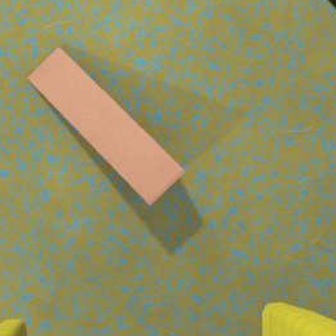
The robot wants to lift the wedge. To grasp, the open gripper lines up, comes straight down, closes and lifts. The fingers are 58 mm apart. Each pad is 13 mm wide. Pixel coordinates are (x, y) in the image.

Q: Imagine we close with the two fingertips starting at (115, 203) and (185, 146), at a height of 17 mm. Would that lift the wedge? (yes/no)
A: yes
